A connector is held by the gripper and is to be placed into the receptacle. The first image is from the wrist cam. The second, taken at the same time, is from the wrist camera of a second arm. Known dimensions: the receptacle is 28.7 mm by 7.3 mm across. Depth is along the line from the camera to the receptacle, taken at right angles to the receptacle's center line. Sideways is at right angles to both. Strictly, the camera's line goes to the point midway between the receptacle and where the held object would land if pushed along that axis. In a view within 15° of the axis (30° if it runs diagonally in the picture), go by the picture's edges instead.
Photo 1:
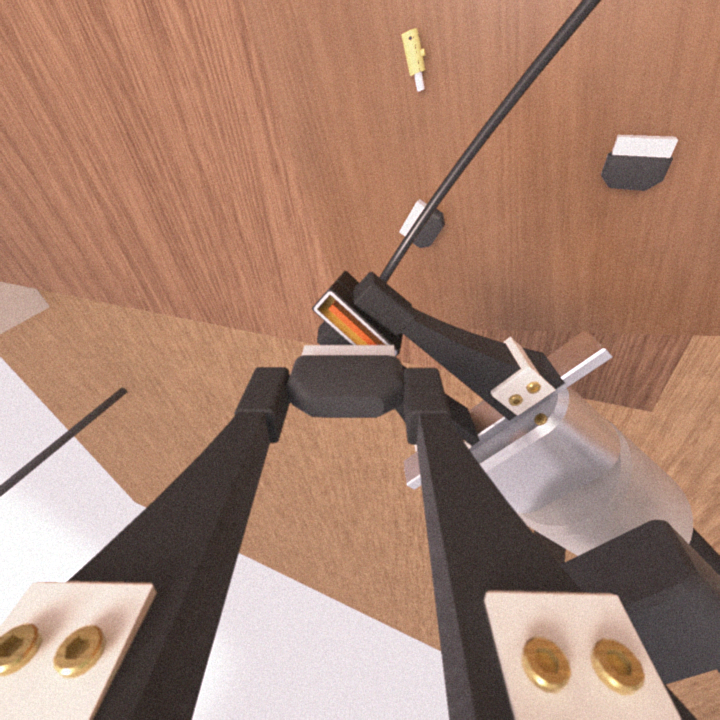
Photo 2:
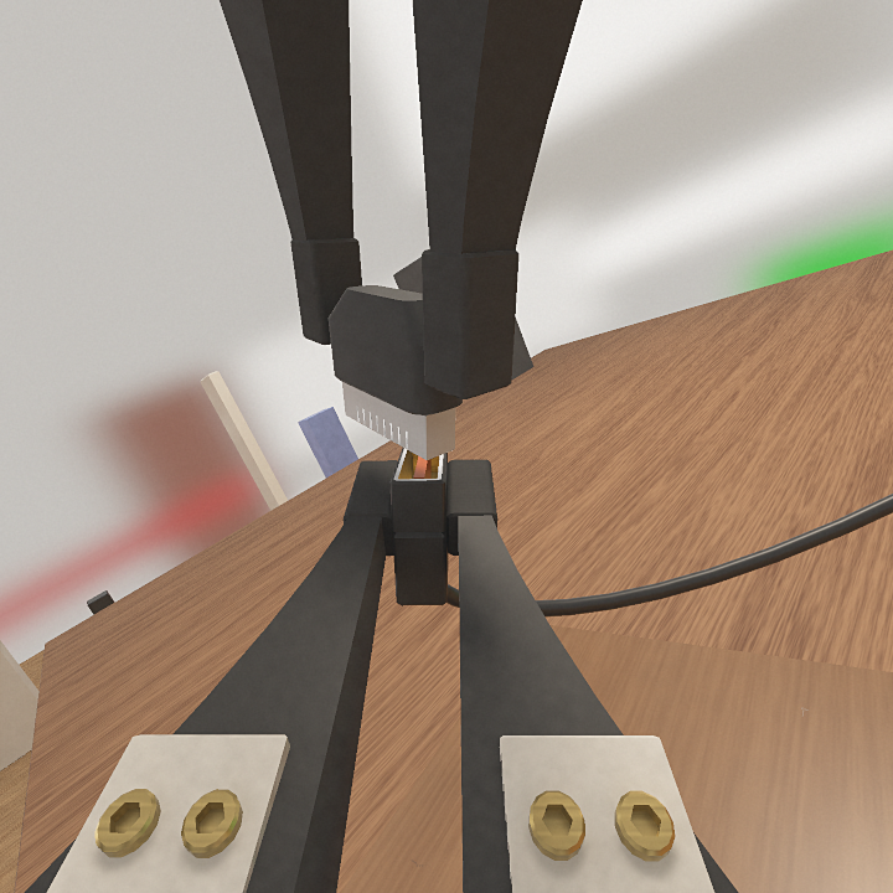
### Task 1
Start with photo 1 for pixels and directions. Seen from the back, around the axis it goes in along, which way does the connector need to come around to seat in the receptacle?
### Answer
Clockwise
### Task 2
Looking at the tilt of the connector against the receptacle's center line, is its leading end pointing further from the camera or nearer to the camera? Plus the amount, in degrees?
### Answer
nearer, 2°
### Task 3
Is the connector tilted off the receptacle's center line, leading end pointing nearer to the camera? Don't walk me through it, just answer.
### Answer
yes
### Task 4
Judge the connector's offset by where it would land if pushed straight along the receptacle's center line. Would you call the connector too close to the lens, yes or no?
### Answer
No
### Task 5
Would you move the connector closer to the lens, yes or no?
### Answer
Yes
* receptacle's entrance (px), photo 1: (355, 331)
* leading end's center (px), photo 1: (349, 354)
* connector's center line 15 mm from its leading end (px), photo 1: (346, 381)
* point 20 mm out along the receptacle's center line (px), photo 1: (343, 357)
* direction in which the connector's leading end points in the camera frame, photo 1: [0.03, -0.53, 0.85]
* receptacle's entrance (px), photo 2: (422, 455)
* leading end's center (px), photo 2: (396, 431)
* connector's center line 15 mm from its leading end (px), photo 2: (392, 358)
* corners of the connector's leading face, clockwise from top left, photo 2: (345, 415), (372, 407), (455, 450), (426, 461)
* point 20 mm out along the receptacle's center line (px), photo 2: (419, 359)
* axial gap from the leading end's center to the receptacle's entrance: 6 mm
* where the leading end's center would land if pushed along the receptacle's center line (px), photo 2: (397, 460)
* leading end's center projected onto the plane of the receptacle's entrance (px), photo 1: (352, 346)
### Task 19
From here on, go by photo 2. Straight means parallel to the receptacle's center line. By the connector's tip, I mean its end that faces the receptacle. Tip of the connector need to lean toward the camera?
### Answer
Yes
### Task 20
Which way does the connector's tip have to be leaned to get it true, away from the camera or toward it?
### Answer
Toward
